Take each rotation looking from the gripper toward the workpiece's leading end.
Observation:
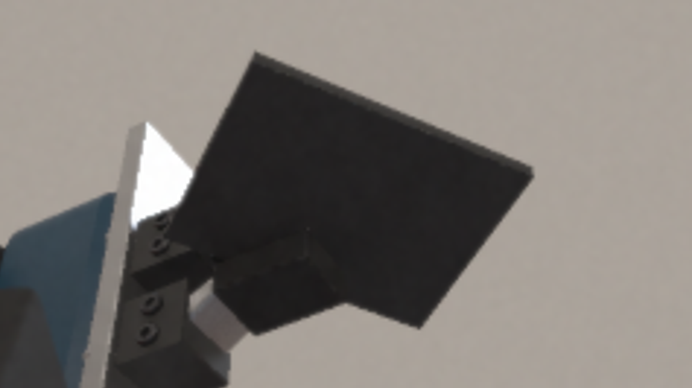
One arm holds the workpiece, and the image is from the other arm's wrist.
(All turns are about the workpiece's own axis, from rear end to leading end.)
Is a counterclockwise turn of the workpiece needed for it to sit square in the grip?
No
